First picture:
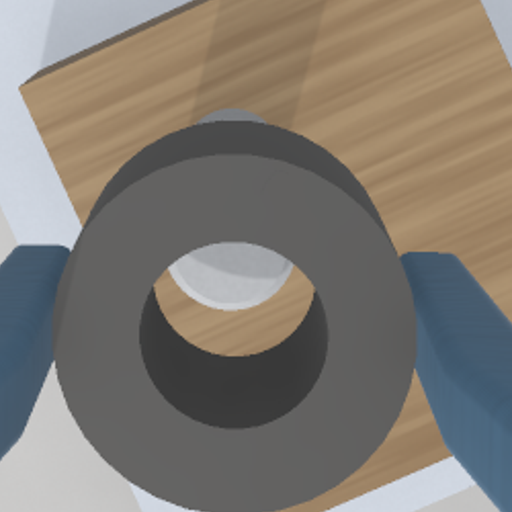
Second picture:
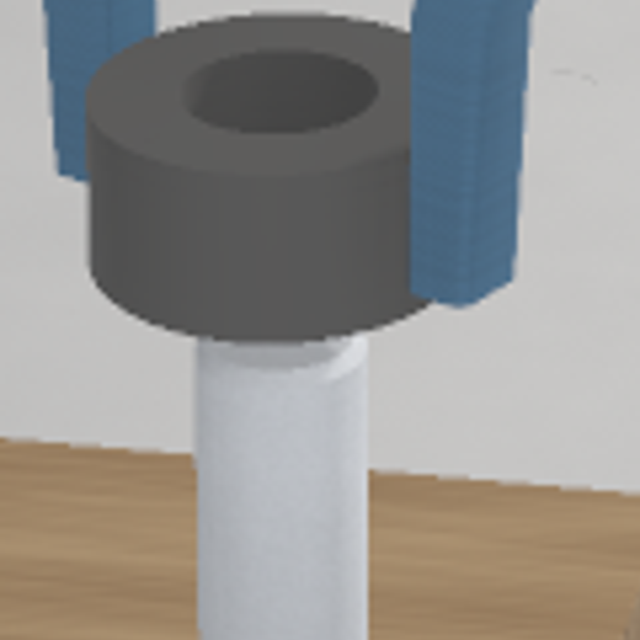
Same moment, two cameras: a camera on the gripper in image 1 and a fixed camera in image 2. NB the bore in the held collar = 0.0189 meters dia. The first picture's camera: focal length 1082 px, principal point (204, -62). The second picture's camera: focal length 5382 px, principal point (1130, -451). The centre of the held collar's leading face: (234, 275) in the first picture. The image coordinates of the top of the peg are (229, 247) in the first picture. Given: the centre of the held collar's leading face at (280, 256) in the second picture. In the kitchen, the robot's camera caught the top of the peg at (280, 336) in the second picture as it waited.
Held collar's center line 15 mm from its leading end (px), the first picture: (233, 325)
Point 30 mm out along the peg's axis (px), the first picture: (227, 345)
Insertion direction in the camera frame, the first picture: [0.03, -0.03, 1.00]
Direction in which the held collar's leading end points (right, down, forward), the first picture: [0.03, -0.03, 1.00]
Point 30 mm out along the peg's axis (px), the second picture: (277, 54)
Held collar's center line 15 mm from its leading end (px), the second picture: (279, 116)
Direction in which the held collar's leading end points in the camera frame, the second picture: [-0.04, 0.94, 0.33]
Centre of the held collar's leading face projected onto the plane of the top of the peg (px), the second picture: (281, 331)
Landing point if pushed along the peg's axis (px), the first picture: (234, 253)

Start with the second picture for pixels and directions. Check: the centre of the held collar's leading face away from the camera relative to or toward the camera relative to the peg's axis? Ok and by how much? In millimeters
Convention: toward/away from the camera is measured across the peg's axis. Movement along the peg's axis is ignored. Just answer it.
Away, 1 mm

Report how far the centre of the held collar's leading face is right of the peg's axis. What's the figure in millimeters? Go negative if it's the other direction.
0
